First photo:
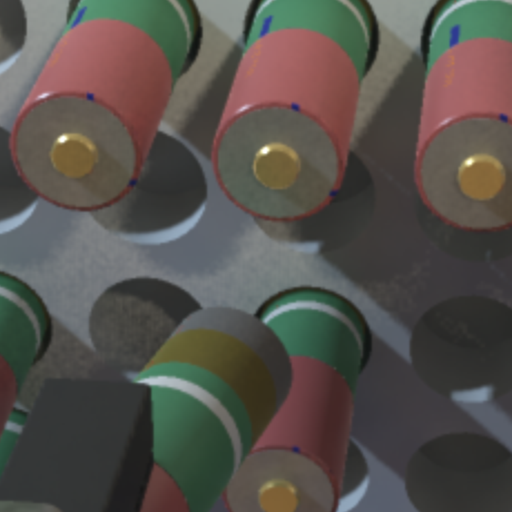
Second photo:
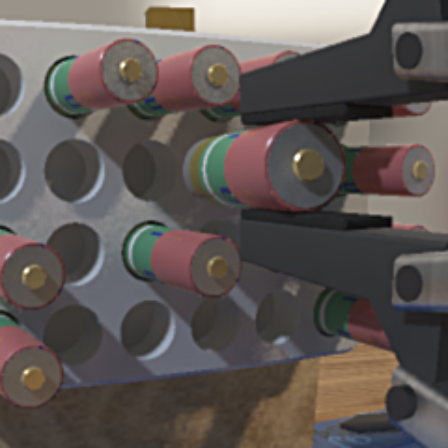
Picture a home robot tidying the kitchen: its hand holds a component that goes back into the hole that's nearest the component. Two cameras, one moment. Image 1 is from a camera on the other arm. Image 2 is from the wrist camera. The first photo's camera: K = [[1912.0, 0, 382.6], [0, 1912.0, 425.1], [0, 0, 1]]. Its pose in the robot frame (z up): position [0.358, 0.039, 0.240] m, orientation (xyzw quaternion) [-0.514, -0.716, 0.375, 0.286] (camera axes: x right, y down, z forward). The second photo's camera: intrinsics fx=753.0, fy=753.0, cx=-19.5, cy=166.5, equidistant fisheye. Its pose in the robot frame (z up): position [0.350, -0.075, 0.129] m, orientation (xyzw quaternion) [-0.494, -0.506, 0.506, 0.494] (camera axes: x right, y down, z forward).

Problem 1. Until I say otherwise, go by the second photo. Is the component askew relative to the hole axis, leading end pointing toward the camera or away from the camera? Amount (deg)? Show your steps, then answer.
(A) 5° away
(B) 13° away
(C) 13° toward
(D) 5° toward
If it were straight, the component would be seen about 30° from end-on
It's seen about 17° from end-on
Its back end leans 30 - 17 = 13° toward the camera, so its leading end points away from the camera
=> B
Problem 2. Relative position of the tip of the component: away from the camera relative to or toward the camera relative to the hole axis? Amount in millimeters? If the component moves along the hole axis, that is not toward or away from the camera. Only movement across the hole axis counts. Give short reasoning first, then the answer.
The second photo: leading end at (214, 170), hole at (150, 170)
The first photo: leading end at (232, 362), hole at (310, 195)
Let g be the gap along the axis, d the offset away from the second photo's camera, and s the offset downward in the second photo
s ≈ -0.1 mm
In the second photo it looks 13.9 mm out along the axis: 0.43 g + 0.9 d = 13.9
In the first photo it looks 19.8 mm out along the axis: 0.46 g - 0.16 d + 0.87 s = 19.8
Solving: g = 41.7 mm, d = -4.5 mm
=> toward, 4.5 mm
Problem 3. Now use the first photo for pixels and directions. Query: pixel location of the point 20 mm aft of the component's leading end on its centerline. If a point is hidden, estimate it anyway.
(162, 456)
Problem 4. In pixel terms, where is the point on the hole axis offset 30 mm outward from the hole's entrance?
(284, 312)
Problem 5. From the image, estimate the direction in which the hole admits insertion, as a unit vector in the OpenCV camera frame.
[0.07, -0.55, 0.83]
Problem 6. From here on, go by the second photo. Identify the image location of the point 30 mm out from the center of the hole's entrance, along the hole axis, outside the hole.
(205, 171)
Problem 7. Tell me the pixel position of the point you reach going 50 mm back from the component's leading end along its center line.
(306, 165)
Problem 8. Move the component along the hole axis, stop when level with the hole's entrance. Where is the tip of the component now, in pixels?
(135, 170)
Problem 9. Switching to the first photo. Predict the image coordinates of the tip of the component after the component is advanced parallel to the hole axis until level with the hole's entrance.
(276, 192)
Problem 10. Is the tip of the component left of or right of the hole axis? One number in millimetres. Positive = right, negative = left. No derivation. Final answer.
-4.4
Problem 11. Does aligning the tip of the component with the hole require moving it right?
yes
